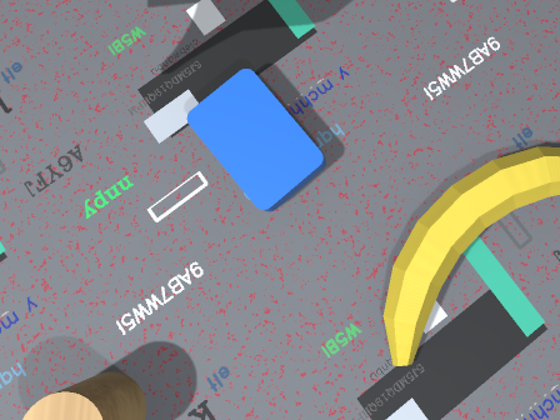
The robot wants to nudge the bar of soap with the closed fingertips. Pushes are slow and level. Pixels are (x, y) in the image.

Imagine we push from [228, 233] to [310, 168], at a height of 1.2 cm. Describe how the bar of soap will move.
It slides, and turns counterclockwise by about 40° (seen from above).
